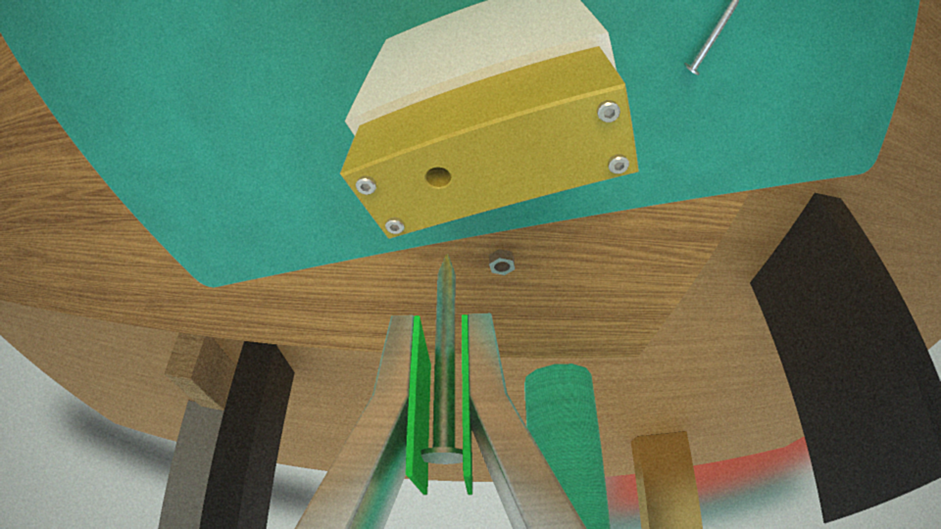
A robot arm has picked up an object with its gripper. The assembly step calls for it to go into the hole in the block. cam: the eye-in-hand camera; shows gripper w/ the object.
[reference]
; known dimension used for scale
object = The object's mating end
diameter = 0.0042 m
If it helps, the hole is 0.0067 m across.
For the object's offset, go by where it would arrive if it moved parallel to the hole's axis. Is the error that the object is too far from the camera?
Yes
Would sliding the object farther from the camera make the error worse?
Yes
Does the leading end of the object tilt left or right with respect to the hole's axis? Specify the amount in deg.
left, 1°
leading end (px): (447, 254)
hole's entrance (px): (438, 178)
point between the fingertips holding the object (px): (444, 341)
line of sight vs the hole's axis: 38°
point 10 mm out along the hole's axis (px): (435, 203)
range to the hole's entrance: 11.1 cm
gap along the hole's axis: 19.7 mm
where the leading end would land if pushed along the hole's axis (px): (450, 200)
